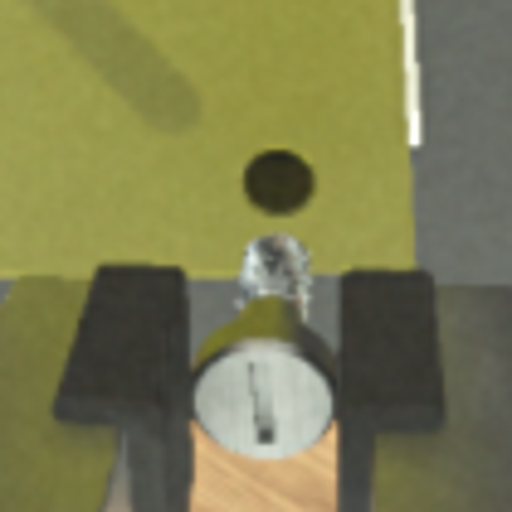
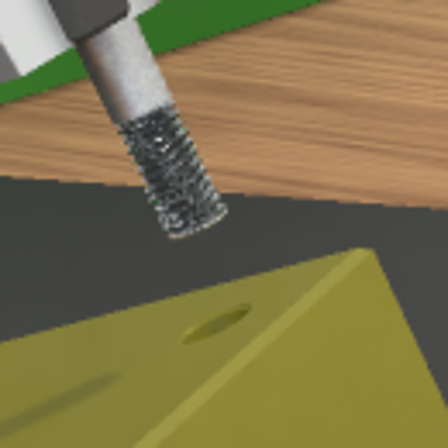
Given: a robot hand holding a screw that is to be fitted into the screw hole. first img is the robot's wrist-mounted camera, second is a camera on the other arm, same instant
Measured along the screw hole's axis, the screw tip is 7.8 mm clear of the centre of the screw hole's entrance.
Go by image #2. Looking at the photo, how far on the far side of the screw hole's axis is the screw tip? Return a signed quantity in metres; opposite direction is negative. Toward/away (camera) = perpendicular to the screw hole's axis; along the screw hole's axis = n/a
-0.002
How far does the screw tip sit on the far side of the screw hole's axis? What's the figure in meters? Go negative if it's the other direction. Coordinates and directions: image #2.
-0.002
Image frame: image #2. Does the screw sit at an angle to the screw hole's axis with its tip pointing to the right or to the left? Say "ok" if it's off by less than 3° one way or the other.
ok
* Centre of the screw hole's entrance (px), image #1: x=278, y=182
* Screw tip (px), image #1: x=277, y=259
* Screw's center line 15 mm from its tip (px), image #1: x=267, y=362
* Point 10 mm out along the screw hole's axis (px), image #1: x=272, y=240
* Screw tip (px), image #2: x=198, y=225
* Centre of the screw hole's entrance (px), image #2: x=214, y=323
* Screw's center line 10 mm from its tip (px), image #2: x=140, y=106
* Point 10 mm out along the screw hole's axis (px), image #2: x=157, y=207
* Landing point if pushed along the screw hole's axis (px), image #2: x=242, y=316
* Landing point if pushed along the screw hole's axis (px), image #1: x=281, y=214
